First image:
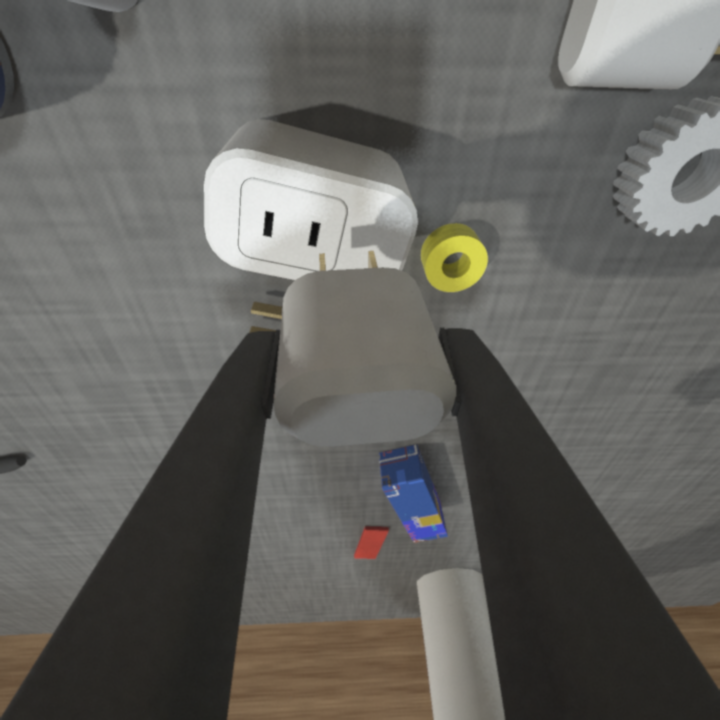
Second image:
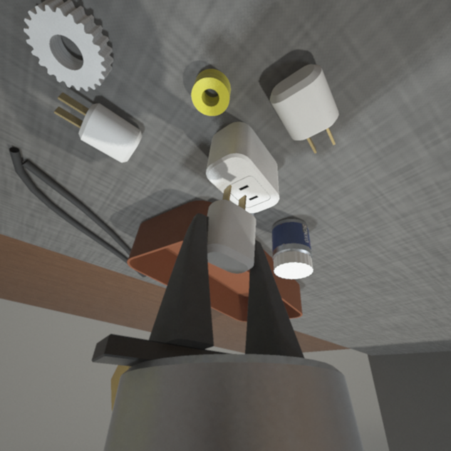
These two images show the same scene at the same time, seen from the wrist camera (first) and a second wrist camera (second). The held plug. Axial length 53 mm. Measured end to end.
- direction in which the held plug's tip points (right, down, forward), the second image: [0.11, -0.79, 0.61]

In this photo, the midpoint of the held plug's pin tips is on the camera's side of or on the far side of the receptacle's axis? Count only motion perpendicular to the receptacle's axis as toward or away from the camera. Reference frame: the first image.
far side

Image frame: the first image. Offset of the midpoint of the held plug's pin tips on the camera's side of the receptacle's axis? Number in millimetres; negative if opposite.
-1.7
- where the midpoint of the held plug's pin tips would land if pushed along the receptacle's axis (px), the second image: (236, 179)
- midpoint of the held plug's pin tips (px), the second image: (235, 192)
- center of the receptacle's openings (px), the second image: (248, 193)
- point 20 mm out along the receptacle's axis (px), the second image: (248, 214)
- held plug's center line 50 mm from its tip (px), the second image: (227, 258)

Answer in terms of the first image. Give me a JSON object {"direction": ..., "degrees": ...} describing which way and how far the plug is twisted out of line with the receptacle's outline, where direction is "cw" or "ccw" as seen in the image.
{"direction": "ccw", "degrees": 15}

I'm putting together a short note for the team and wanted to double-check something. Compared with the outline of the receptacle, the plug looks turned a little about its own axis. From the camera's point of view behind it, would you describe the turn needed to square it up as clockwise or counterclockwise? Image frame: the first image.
Clockwise
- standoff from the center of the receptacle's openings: 11.8 mm
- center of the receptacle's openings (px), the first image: (291, 229)
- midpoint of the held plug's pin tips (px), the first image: (346, 262)

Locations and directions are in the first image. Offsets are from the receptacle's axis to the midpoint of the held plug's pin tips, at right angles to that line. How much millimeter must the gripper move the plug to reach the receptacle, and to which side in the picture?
15.6 mm to the left

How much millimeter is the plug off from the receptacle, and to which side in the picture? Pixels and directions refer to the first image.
15.6 mm to the right
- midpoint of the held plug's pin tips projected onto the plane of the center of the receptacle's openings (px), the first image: (346, 242)
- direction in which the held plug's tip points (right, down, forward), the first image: [-0.09, -0.67, 0.73]

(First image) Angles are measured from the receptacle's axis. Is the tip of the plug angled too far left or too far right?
Too far left
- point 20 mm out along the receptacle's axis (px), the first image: (284, 264)

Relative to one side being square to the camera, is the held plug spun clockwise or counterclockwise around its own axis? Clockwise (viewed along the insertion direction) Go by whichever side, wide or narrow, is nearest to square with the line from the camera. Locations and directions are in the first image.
clockwise
